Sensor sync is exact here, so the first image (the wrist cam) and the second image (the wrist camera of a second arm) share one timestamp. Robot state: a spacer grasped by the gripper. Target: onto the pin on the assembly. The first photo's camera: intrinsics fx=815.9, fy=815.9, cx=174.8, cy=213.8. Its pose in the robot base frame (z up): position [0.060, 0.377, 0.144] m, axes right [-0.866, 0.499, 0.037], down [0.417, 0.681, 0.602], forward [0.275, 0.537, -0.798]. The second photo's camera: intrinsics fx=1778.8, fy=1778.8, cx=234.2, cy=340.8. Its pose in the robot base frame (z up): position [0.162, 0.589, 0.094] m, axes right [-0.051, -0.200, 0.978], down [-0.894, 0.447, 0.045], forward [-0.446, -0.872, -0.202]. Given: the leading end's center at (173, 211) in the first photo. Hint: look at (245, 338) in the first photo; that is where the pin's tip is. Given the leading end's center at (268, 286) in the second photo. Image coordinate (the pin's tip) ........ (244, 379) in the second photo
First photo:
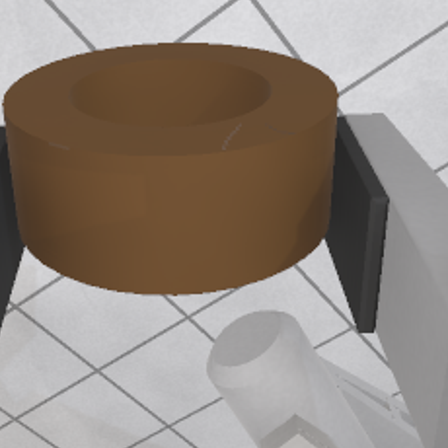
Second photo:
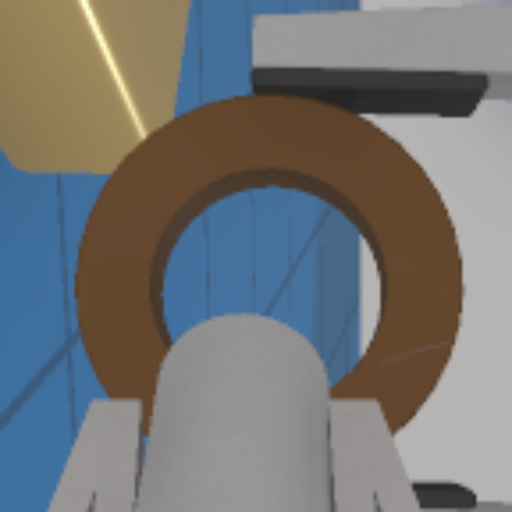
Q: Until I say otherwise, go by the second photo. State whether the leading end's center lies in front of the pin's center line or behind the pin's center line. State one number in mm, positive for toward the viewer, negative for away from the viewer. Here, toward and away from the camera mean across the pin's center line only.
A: -1.5

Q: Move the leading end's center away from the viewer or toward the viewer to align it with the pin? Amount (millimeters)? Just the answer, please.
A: toward, 1.5 mm

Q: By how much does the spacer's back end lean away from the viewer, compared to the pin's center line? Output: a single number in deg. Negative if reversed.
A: 28
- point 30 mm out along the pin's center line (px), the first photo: (133, 167)
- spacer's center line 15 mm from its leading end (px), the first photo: (170, 98)
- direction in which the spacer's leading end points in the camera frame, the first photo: [0.03, 0.88, 0.47]
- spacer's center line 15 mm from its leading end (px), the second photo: (271, 295)
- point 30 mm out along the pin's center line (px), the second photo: (255, 242)
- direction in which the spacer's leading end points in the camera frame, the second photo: [-0.04, -0.03, -1.00]
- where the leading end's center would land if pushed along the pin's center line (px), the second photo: (261, 396)
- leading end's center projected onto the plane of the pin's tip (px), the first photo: (256, 339)

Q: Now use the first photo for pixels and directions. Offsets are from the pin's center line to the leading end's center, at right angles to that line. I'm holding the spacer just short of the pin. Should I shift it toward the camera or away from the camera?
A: I should shift it away from the camera.

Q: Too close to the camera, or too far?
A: Too close.
